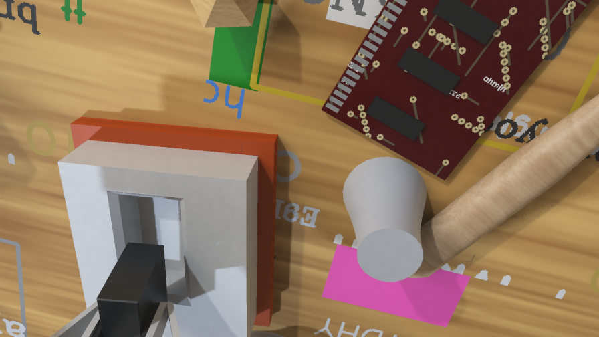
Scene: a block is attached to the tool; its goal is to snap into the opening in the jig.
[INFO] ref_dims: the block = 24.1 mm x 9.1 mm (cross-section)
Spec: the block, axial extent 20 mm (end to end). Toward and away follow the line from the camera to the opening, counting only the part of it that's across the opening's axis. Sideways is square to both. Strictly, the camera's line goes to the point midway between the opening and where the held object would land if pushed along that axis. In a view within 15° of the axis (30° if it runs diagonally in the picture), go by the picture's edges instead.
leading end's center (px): (149, 279)
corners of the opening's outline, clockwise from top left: (114, 197), (177, 204), (184, 300), (128, 293)
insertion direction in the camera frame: [0.12, -0.43, 0.89]
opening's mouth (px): (151, 251)
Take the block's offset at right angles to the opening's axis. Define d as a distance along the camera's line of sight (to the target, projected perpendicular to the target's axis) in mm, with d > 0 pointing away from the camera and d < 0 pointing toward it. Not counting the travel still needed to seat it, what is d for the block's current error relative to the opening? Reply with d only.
5.4
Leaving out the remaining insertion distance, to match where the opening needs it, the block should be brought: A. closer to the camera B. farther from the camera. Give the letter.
A
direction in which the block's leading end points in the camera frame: [0.02, -0.47, 0.88]
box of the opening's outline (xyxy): [114, 197, 184, 300]
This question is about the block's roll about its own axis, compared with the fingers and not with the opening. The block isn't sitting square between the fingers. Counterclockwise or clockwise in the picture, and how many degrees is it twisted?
Clockwise, 3°
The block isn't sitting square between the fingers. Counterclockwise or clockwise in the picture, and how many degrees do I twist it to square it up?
Counterclockwise, 3°
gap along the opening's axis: 3.6 mm
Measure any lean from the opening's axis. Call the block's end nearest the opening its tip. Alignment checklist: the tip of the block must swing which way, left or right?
right
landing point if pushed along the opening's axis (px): (154, 271)
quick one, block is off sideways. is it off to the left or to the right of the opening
to the right
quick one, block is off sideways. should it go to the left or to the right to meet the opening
to the left
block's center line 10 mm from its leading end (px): (137, 306)
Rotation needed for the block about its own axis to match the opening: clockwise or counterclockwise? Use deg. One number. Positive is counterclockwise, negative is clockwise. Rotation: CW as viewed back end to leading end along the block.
2
